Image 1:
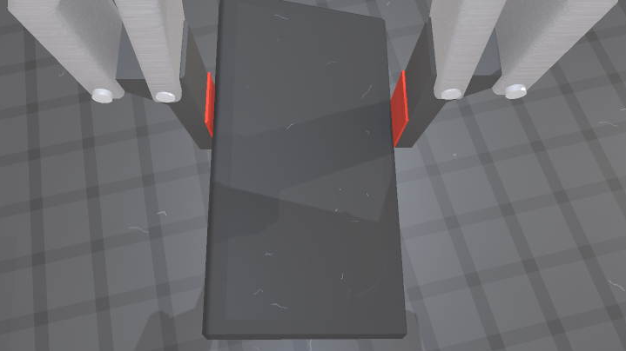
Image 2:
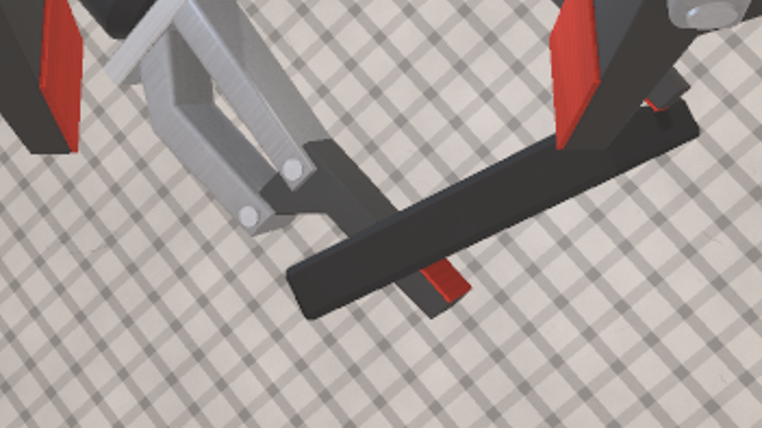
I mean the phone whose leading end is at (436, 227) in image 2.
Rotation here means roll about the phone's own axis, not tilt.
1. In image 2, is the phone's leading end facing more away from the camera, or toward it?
Toward
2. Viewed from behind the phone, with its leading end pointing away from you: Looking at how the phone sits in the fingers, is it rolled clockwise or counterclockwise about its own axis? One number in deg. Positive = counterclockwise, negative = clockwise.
17
